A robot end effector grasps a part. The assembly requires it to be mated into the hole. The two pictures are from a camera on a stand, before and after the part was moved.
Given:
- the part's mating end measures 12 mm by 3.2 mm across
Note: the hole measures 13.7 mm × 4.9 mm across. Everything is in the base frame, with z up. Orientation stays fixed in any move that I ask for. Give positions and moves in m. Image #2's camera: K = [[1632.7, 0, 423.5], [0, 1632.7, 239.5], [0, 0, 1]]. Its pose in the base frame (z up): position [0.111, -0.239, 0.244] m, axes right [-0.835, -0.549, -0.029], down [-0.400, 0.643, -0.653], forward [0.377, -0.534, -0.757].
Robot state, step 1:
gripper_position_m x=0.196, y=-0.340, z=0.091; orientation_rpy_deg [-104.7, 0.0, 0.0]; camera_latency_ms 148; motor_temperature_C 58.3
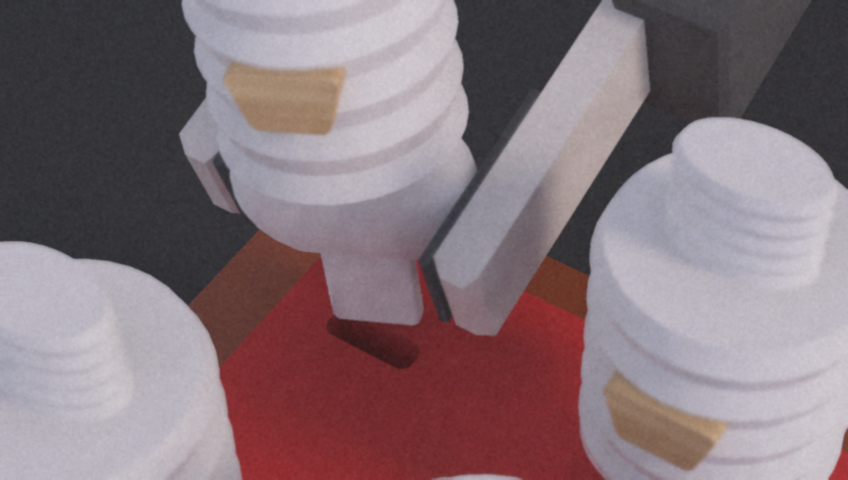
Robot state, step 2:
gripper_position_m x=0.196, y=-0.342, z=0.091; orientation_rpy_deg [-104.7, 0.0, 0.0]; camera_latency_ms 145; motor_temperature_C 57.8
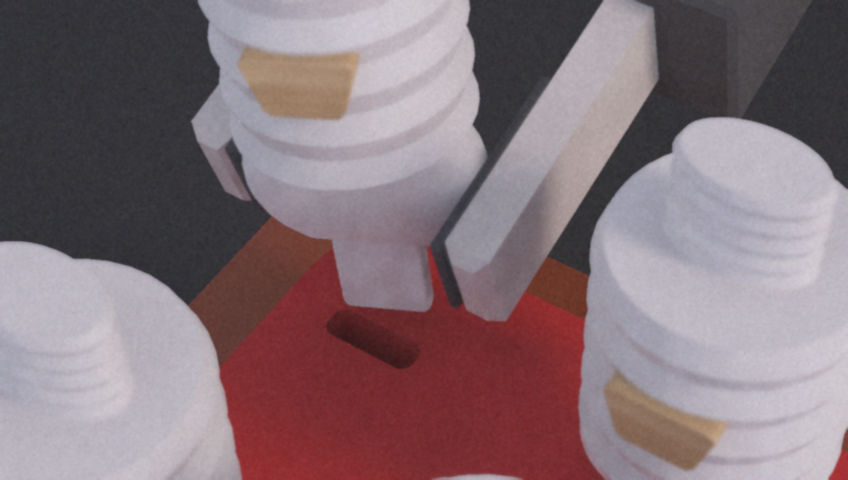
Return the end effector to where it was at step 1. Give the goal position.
x=0.196, y=-0.340, z=0.091
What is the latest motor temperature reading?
57.8 C
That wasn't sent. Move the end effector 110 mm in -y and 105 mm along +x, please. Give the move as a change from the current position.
x=0.105, y=-0.110, z=0.000
